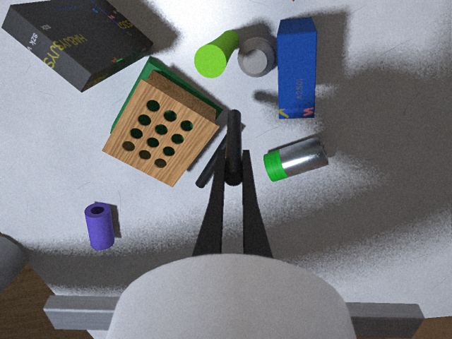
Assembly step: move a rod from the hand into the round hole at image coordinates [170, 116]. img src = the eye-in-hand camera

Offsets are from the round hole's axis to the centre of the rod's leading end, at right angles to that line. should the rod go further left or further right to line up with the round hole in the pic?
further left
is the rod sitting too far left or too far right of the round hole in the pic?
too far right
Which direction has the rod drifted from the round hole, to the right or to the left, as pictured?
It has drifted to the right.
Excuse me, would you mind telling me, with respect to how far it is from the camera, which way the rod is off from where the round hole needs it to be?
Too near the camera
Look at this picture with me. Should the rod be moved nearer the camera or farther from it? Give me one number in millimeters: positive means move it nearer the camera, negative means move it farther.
-19.0 mm
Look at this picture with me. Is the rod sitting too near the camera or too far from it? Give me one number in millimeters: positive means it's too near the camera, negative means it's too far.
+19.0 mm
